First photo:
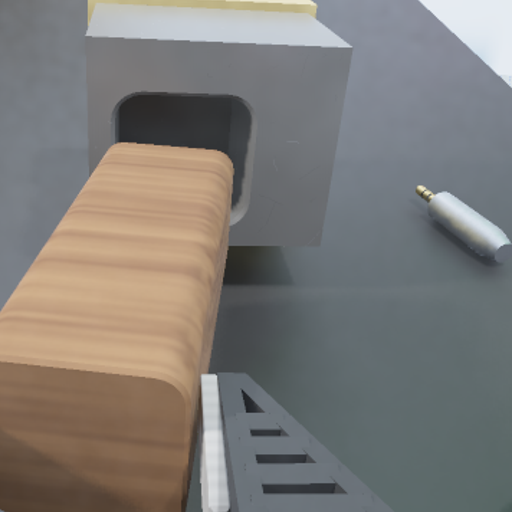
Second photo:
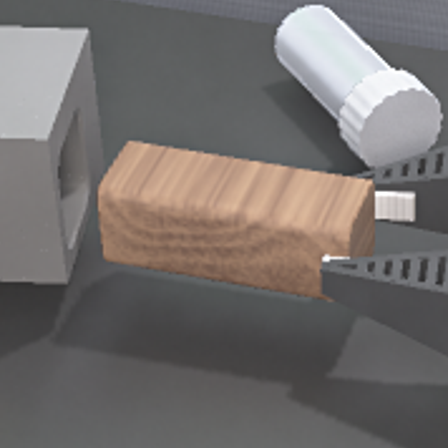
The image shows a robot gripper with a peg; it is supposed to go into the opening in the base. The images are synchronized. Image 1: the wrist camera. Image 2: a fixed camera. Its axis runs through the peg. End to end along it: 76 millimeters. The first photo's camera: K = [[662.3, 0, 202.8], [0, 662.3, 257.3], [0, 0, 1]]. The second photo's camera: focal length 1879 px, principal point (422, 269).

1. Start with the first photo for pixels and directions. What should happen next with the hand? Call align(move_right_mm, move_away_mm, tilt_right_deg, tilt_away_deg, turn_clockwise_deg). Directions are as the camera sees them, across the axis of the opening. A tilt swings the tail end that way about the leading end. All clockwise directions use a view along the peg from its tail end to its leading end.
align(4.7, -4.2, 11, 1, 1)
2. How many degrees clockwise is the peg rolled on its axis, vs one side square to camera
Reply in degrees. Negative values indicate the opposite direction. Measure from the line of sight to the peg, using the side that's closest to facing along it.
-17
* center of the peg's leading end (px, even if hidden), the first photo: (168, 204)
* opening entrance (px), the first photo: (182, 163)
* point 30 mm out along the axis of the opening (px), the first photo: (192, 218)
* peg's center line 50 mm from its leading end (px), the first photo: (121, 334)
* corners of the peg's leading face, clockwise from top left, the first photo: (107, 142), (232, 153), (224, 262), (110, 251)
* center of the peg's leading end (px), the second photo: (117, 200)
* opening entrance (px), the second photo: (74, 178)
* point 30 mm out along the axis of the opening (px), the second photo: (174, 181)
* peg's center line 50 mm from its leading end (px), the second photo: (277, 228)
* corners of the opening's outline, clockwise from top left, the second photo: (79, 102), (90, 190), (69, 254), (57, 164)
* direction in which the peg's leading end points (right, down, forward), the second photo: [-0.97, -0.17, 0.18]
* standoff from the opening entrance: 13.0 mm
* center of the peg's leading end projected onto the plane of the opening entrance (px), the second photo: (73, 199)
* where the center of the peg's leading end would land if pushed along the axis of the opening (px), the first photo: (166, 182)
